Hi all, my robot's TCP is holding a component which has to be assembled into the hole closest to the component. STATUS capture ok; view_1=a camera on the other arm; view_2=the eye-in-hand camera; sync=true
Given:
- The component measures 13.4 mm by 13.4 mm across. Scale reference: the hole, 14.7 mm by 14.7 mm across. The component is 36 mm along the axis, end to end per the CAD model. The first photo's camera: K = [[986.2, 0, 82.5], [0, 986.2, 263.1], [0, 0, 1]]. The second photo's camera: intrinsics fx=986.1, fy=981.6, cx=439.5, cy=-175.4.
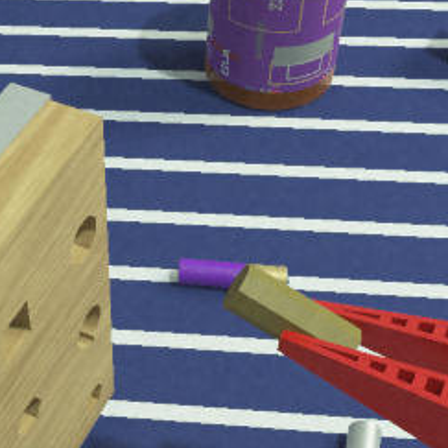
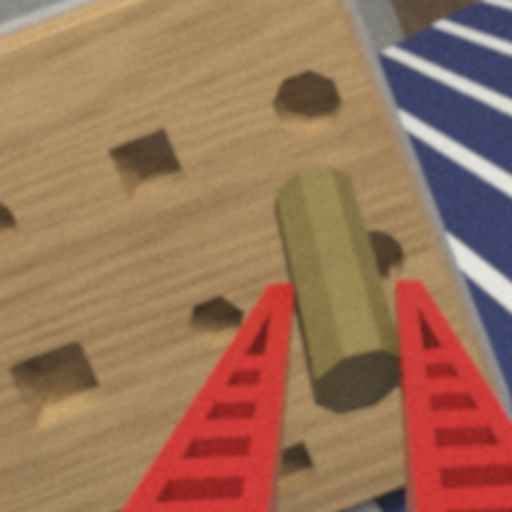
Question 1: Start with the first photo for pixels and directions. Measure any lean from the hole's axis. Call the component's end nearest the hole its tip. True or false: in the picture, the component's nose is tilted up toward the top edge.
True

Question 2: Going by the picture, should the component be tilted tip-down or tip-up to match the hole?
tip-down

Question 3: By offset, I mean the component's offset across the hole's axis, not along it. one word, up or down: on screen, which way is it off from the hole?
up

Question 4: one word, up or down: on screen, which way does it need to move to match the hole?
down

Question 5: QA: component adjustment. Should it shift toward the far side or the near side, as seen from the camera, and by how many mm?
Near side, 2 mm

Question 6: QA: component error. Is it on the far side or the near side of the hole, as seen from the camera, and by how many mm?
Far side, 2 mm

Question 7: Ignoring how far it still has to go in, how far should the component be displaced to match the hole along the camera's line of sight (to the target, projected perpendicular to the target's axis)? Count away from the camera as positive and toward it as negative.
-2 mm

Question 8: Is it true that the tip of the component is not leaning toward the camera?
No
